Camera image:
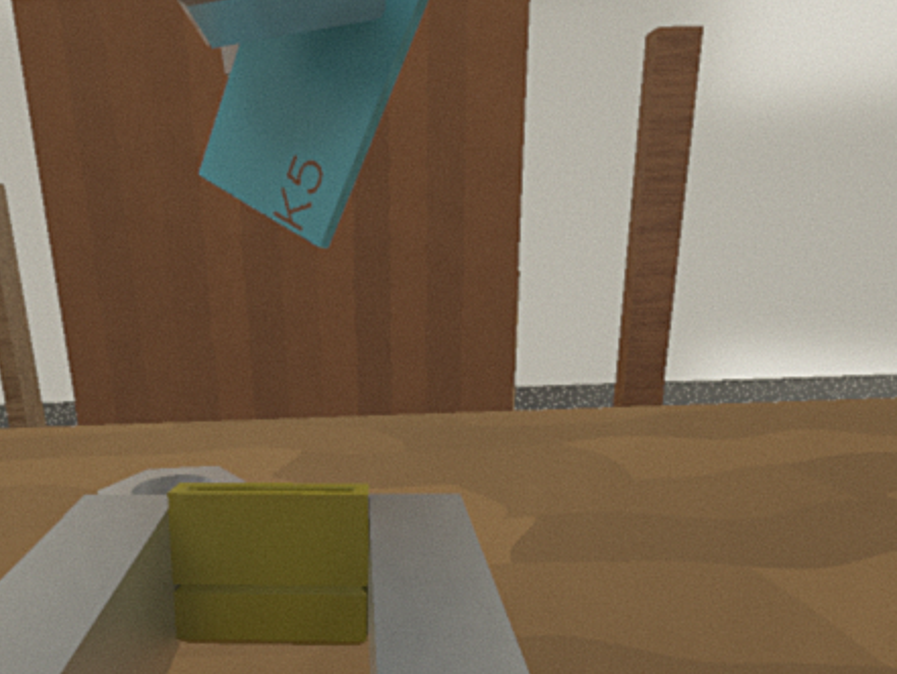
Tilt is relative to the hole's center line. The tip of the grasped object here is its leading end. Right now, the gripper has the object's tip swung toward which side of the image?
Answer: Left

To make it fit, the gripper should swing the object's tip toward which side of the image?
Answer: Right

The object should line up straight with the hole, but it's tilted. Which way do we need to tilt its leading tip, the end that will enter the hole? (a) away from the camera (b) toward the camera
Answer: b

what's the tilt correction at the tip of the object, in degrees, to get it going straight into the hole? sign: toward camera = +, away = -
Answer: +17.1°

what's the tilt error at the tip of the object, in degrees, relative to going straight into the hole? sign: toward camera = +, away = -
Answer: -17.1°

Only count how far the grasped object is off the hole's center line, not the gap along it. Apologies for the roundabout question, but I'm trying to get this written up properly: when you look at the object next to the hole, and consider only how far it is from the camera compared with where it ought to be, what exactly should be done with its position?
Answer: Move it closer to the camera

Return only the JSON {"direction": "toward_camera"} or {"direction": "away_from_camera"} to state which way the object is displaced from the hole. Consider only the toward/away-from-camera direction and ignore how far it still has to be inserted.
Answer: {"direction": "away_from_camera"}

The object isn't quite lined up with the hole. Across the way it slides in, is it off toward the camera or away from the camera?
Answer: away
